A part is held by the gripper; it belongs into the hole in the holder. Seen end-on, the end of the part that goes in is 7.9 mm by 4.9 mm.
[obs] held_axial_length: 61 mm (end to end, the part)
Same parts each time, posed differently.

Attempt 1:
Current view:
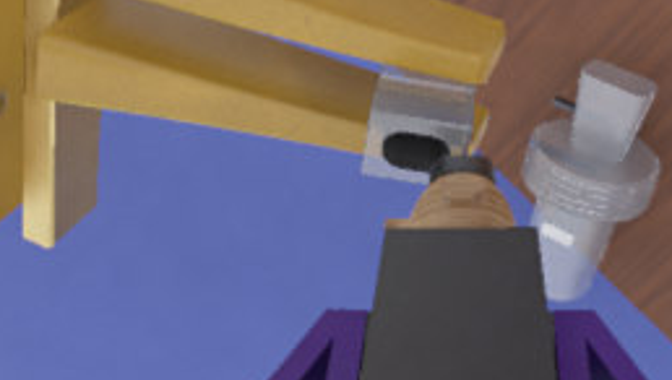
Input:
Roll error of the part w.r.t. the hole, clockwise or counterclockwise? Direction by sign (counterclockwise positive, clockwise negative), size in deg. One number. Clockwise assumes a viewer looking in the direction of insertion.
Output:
+10.1
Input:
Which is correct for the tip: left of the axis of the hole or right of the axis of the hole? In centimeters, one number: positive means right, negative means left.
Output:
+0.58
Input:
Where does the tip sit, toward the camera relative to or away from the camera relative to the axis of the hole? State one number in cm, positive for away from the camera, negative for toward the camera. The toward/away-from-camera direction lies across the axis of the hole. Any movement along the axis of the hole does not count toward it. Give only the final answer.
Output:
+0.06
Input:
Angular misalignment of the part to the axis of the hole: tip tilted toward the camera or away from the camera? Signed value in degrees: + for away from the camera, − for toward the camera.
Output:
+9.0
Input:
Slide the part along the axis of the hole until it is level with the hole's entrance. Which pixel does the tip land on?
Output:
[463, 160]

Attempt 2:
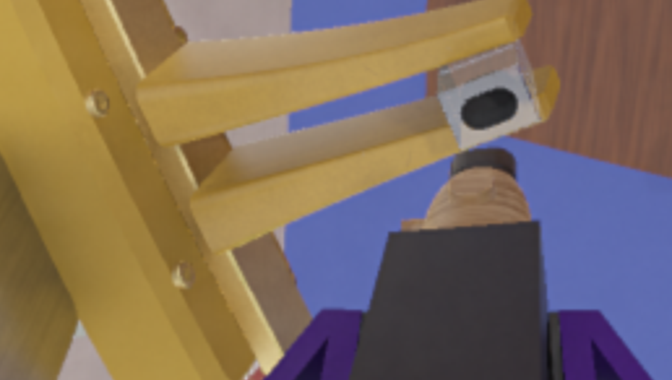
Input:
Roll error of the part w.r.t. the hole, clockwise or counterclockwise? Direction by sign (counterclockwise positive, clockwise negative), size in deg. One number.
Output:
-15.0
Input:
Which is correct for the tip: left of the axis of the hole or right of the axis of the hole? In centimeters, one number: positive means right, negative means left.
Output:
-0.11
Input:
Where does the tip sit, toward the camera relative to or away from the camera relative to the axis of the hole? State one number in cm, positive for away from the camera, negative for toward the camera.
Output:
-0.26
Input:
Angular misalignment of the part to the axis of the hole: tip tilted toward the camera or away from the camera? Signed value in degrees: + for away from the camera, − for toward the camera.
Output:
-1.1
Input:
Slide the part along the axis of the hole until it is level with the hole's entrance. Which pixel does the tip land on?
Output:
[481, 92]

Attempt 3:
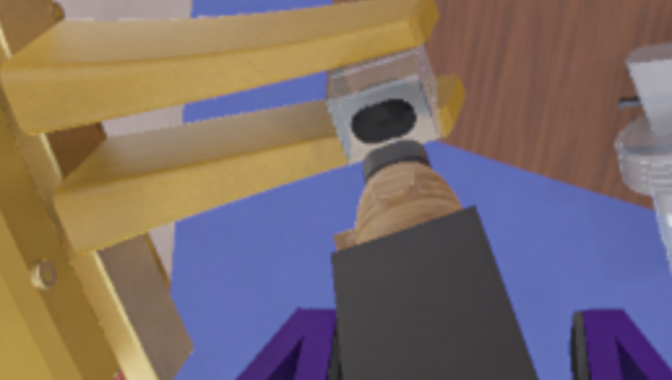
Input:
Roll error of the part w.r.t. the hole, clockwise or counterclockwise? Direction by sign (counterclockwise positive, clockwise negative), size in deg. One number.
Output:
+0.2
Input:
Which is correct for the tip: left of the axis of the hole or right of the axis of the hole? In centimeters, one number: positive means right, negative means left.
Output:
+0.14
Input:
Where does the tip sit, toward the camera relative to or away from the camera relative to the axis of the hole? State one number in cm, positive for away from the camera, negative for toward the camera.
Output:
+0.11
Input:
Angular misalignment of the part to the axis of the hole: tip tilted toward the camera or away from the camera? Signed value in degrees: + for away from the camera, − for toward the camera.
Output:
-1.5
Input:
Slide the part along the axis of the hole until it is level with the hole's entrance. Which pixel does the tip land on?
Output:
[394, 129]
